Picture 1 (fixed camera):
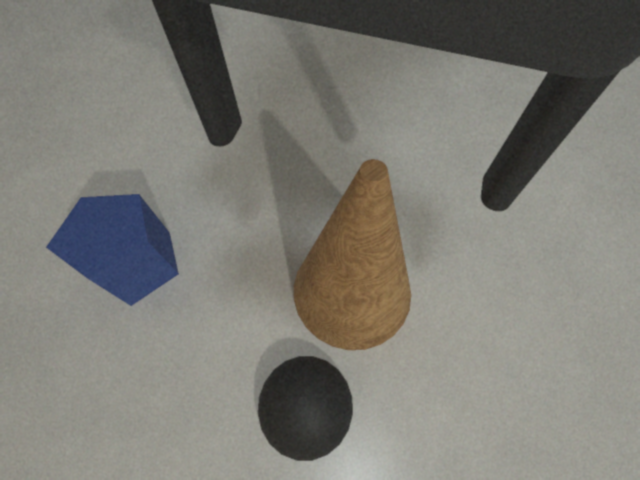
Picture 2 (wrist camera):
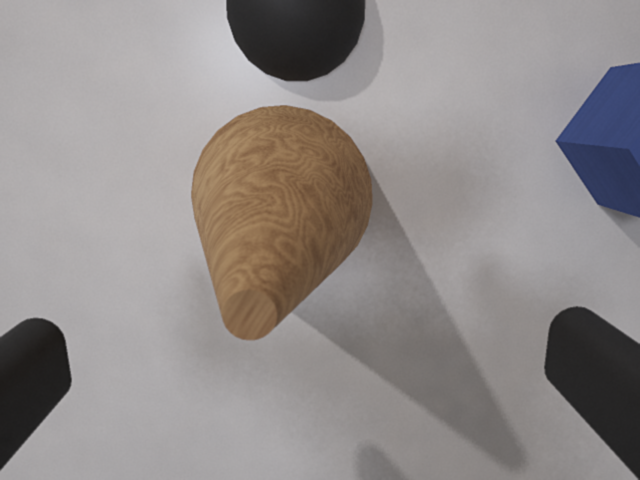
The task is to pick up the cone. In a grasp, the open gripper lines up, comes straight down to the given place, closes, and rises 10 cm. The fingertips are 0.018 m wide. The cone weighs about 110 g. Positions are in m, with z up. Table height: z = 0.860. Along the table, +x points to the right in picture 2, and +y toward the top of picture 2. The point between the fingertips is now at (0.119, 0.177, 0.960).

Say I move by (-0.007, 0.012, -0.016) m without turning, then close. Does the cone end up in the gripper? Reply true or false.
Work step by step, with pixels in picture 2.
Open fingertips: (65, 277) and (487, 269)
Their height above the table: 0.083 m
Way in: clear.
The fingers overlap it by 0.030 m from their tips.
Width at the pads: 0.025 m
Once gripped, the pads press on it about 15° from head-on.
Weight: about 110 g
Center of mass: (277, 215), 0.002 m horizontally from the middle of where it's gripped
The pads can hold that.
Answer: true

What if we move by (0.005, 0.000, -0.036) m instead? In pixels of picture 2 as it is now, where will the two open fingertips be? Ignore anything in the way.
(151, 293) and (501, 286)
